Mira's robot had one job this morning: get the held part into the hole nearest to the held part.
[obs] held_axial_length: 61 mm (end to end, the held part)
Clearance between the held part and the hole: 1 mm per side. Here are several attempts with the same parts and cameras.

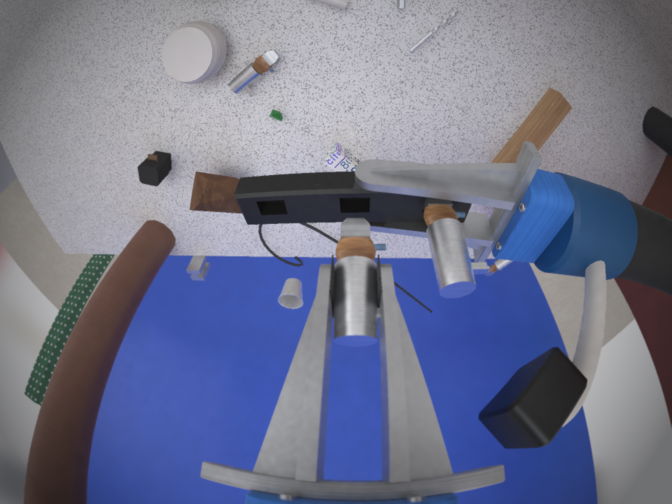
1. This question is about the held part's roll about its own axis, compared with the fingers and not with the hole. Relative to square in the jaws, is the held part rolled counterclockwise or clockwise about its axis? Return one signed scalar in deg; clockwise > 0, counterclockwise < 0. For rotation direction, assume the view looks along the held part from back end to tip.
0
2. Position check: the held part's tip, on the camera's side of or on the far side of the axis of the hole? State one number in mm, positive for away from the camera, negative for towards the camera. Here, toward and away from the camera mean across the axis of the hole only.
0.0
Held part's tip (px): [355, 221]

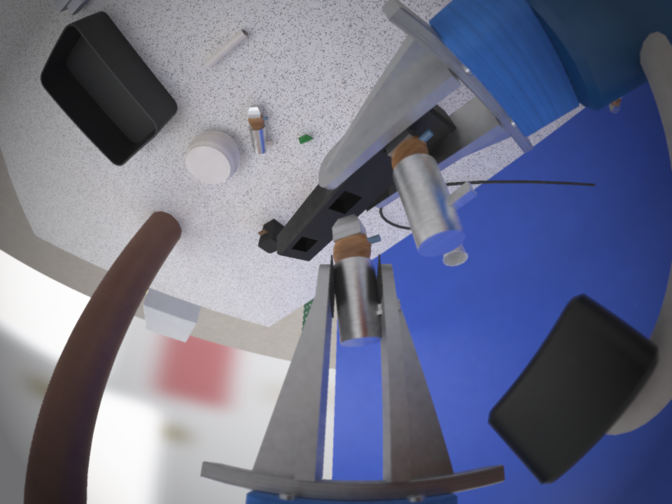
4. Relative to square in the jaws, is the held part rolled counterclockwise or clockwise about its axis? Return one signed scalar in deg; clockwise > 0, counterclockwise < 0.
-22
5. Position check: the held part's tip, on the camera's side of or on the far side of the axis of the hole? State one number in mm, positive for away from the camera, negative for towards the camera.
-0.7
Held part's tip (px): [348, 219]

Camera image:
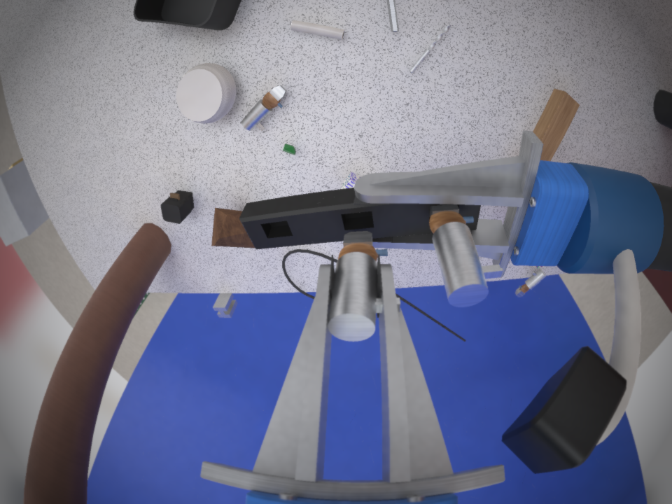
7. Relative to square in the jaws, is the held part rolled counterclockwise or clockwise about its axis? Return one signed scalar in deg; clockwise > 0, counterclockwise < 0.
-5
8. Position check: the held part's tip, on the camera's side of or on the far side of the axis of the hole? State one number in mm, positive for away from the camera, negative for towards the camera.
6.9
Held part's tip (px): [359, 236]

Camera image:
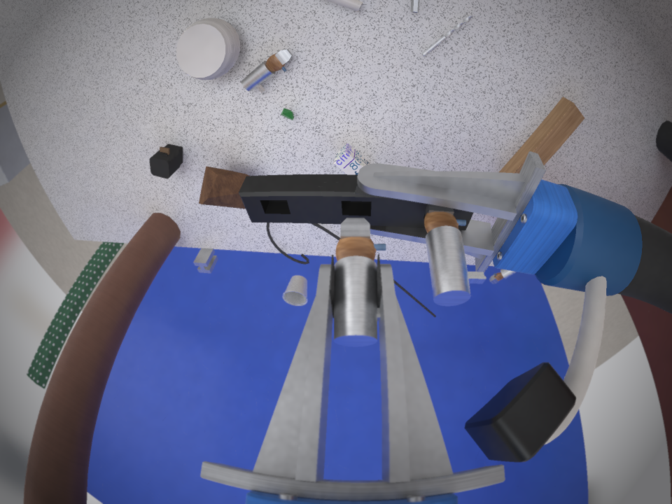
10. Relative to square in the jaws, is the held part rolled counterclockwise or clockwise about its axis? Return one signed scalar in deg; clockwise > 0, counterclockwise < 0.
0
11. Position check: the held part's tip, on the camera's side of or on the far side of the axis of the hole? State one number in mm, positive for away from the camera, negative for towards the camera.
-2.4
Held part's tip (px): [355, 221]

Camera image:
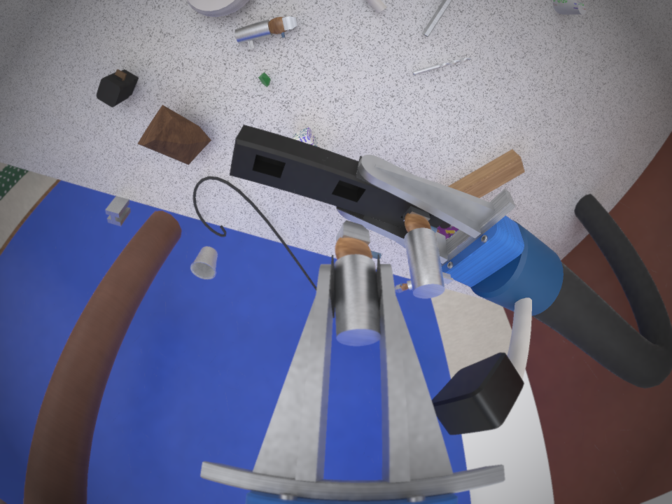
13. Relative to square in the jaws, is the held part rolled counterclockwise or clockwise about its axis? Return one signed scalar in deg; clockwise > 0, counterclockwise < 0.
25
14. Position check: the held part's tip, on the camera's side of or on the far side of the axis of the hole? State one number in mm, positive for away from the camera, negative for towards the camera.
4.9
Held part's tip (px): [351, 226]

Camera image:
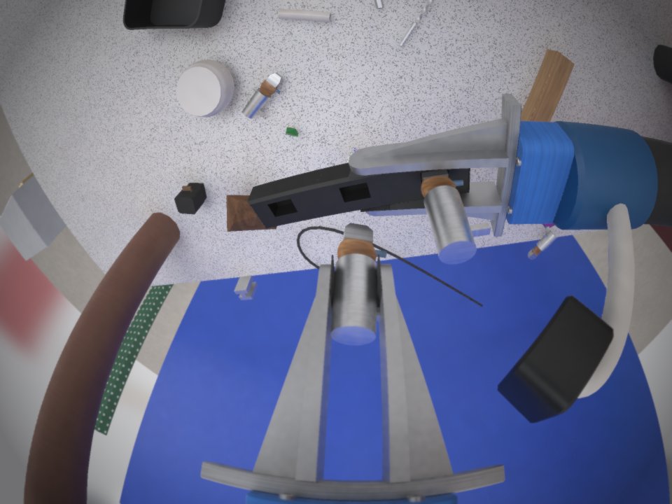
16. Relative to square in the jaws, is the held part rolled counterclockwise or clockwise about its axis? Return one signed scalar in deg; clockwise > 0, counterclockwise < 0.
11
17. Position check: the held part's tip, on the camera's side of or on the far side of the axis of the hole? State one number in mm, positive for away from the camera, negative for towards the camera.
4.6
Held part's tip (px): [357, 228]

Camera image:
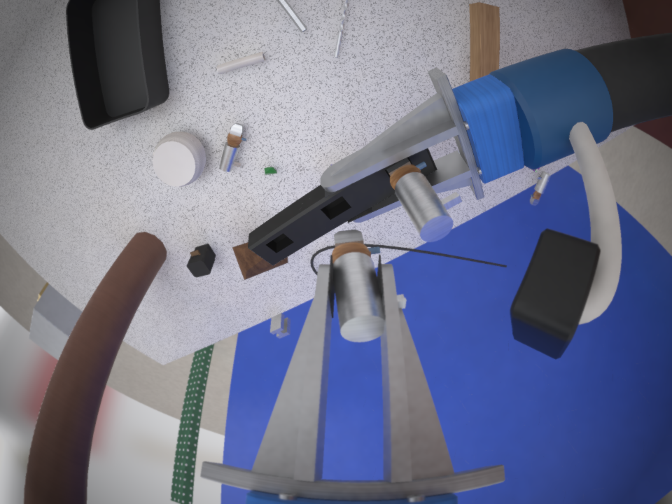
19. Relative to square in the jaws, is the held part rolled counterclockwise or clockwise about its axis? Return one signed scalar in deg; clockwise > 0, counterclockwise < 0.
-2
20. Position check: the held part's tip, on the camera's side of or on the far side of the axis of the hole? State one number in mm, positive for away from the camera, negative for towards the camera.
-4.7
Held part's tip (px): [347, 234]
